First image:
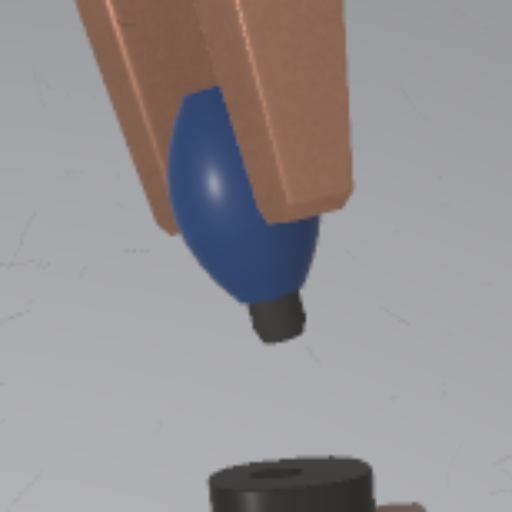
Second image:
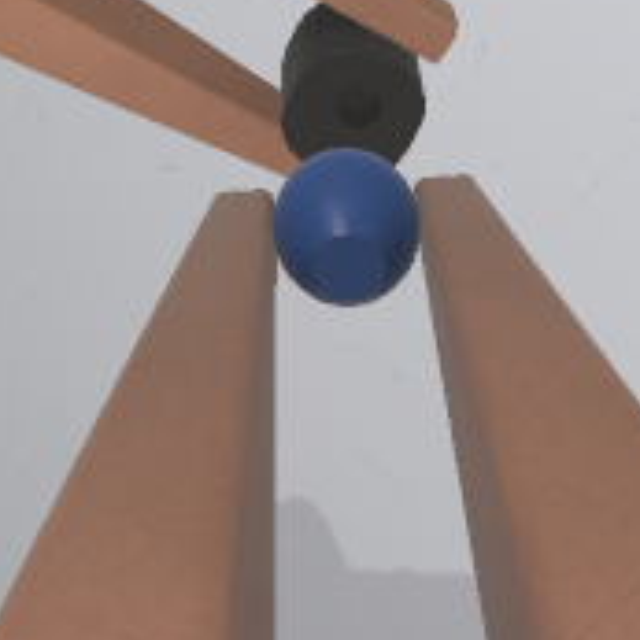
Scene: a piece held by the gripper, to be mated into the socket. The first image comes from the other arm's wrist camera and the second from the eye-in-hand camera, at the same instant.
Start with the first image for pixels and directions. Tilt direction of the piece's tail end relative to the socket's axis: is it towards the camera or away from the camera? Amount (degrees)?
Towards, 7°
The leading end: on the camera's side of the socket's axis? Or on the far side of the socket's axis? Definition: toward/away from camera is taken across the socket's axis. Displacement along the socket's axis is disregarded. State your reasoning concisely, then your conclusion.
The first image: leading end at (283, 337), socket at (275, 473)
The second image: leading end at (342, 176), socket at (358, 107)
Let g be the gap along the axis, d the offset away from the first image's camera, and s the offset to the right in the first image
s ≈ 2.2 mm
In the first image it looks 15.1 mm out along the axis: 0.98 g + 0.19 d = 15.1
In the second image it looks -2.8 mm across the axis (right is positive): 0.82 d - 0.58 s = -2.8
Solving: g = 15.8 mm, d = -1.9 mm
Final answer: Camera's side
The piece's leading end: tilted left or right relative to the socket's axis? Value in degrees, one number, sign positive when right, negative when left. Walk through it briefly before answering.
Leading end at (283, 337)
20 mm back along its center line: (236, 165)
If it were straight, that would be at (271, 159)
The difference has a component of 34.3 px left
At about 9.07 px/mm, that's 34.3 / 9.07 = 3.8 mm
Its tail end leans asin(3.8 / 20) = 11° that way, so its leading end points right
Final answer: 11
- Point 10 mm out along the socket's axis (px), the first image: (268, 388)
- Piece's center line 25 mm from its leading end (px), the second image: (348, 253)
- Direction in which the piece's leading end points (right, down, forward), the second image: [-0.08, -0.28, 0.96]
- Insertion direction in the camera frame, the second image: [-0.09, -0.49, 0.87]
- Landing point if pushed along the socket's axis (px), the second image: (338, 113)
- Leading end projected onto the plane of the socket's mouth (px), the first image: (294, 475)
